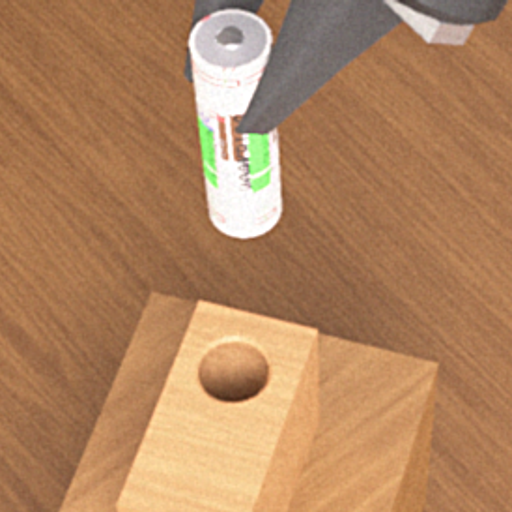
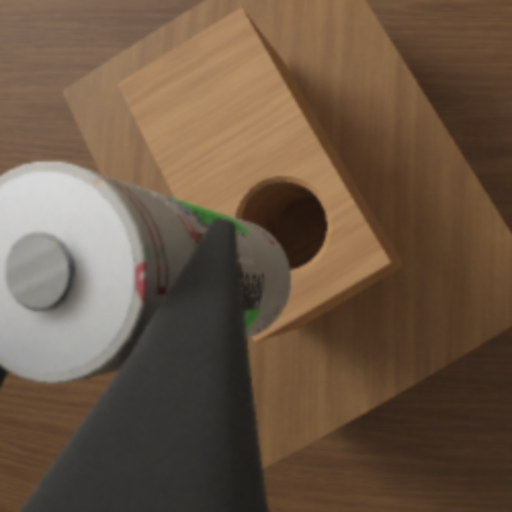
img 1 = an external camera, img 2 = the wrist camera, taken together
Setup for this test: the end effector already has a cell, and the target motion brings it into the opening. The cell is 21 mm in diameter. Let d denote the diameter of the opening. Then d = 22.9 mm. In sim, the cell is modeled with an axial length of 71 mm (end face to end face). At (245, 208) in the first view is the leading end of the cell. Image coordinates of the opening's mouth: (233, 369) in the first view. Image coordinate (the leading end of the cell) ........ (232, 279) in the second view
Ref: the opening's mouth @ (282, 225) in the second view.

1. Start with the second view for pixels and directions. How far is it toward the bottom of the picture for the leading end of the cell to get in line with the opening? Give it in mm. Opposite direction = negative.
-14
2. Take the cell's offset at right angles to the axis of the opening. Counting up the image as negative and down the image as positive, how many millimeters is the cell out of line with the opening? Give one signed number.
+14 mm
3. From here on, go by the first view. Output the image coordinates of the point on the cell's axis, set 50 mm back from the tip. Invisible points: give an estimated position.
(235, 92)
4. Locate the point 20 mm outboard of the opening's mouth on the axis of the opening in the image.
(230, 335)
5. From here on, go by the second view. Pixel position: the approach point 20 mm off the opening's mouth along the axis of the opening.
(264, 220)
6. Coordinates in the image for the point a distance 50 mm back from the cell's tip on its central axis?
(122, 275)
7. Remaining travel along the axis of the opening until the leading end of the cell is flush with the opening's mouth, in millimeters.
67 mm
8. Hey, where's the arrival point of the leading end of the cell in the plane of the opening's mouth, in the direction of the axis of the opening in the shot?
(302, 279)
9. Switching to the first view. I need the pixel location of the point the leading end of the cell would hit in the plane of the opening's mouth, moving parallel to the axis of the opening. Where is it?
(254, 335)
